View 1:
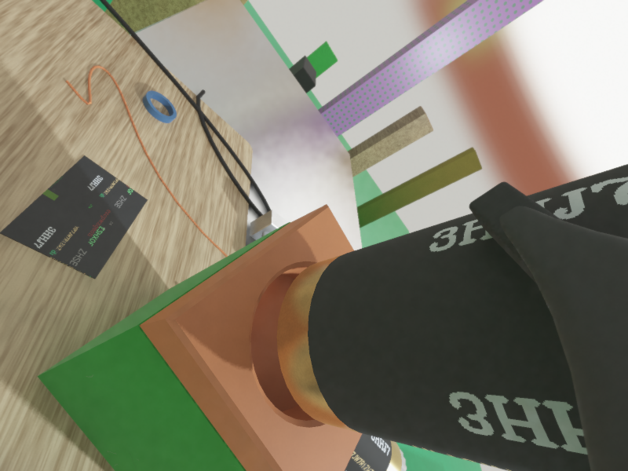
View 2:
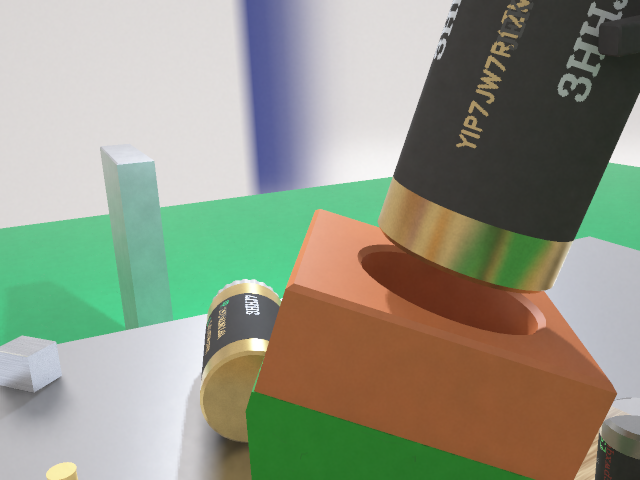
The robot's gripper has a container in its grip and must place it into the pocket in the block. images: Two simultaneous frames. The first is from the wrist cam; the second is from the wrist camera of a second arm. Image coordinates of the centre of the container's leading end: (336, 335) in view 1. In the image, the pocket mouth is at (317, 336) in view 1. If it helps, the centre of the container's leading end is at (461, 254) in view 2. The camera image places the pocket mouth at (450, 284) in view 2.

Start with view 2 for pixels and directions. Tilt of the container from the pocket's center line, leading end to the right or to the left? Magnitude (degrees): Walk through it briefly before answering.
Leading end at (461, 254)
50 mm back along its center line: (518, 110)
If it were straight, that would be at (518, 110)
The difference has a component of 0.0 px to the left
At about 3.25 px/mm, that's 0.0 / 3.25 = 0.0 mm
Its back end leans asin(0.0 / 50) = 0° that way
=> 0°

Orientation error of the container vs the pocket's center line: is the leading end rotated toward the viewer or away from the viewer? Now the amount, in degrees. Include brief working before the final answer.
If it were straight, the container would be seen about 76° from end-on
It's seen about 76° from end-on
Its back end leans 76 - 76 = 0°
=> 0°
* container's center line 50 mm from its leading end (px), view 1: (460, 329)
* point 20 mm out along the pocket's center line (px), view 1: (351, 334)
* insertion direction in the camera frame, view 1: [-0.66, 0.28, 0.70]
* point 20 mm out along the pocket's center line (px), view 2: (471, 231)
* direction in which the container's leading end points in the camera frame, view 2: [-0.29, 0.91, 0.29]
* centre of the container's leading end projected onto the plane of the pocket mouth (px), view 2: (450, 284)
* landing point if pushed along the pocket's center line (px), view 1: (317, 336)
